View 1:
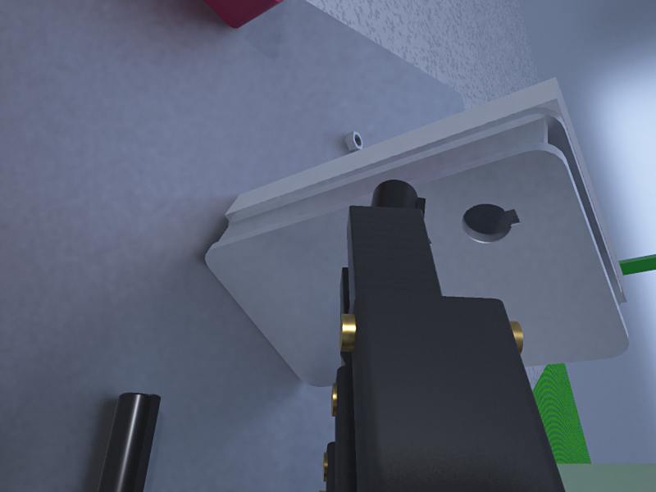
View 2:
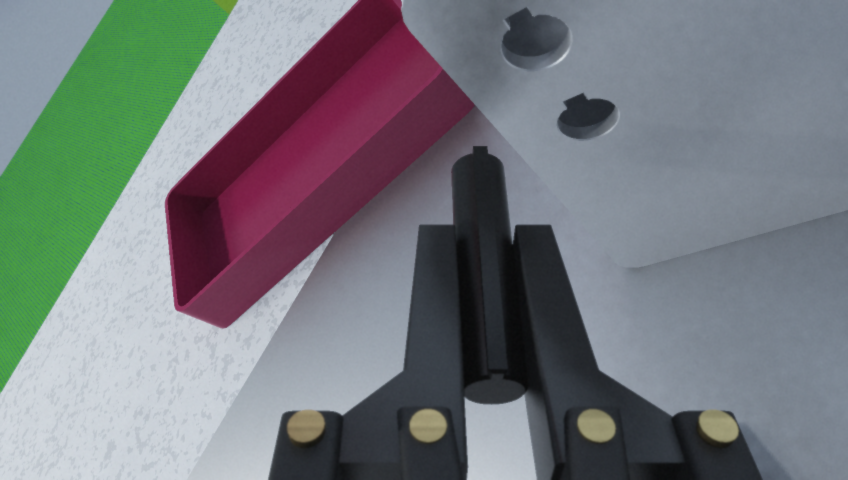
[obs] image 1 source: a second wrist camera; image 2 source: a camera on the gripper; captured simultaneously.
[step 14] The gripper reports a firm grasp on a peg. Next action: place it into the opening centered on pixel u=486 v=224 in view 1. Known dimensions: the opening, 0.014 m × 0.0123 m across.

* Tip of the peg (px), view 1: (395,196)
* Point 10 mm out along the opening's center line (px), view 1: (483,248)
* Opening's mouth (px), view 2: (536,44)
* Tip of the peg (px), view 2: (477,169)
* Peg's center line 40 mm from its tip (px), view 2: (490,346)
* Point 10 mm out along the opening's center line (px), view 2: (541,85)
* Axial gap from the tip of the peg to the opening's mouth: 1.00 cm
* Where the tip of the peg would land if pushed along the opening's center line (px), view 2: (475,132)
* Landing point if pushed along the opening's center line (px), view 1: (403,174)
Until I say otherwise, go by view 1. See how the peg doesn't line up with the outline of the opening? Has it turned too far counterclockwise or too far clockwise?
clockwise
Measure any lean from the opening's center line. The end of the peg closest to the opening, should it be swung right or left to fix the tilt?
It should be swung right.
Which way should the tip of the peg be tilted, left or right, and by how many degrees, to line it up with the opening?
Right, 7 degrees
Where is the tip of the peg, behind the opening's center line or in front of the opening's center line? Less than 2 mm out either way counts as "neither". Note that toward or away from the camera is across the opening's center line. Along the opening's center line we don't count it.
In front
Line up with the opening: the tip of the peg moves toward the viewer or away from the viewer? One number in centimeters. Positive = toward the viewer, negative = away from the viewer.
-0.96
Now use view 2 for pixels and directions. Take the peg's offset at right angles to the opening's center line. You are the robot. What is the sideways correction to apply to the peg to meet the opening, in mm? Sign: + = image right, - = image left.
+13.0 mm
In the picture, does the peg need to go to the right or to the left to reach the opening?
It needs to go to the right.
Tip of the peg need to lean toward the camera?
Yes
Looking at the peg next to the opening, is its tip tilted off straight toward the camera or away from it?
Its tip is tilted off away from the camera.
